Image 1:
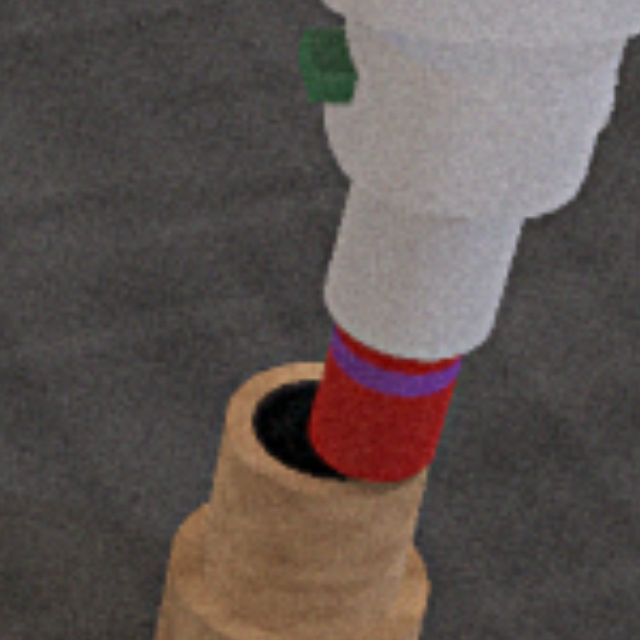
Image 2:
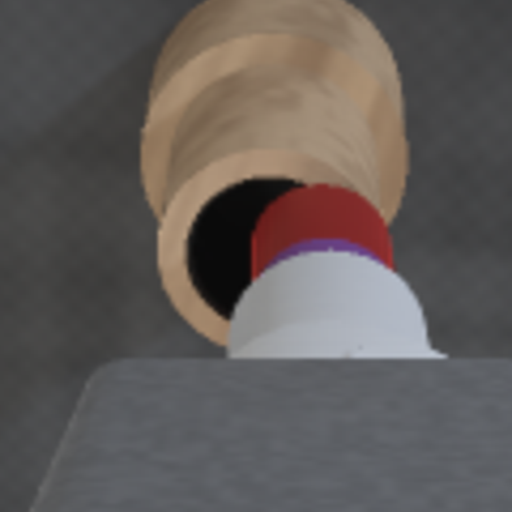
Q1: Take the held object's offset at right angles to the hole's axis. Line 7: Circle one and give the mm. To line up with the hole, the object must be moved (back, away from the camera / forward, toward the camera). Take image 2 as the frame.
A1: Back, away from the camera, 1 mm
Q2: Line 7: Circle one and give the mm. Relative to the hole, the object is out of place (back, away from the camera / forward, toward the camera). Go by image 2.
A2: Forward, toward the camera, 1 mm
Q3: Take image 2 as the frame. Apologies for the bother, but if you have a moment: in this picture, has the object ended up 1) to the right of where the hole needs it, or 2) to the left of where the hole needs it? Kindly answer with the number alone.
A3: 1
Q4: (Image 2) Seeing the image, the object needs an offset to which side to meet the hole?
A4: The left
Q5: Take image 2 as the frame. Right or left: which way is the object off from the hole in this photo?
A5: It's off to the right.
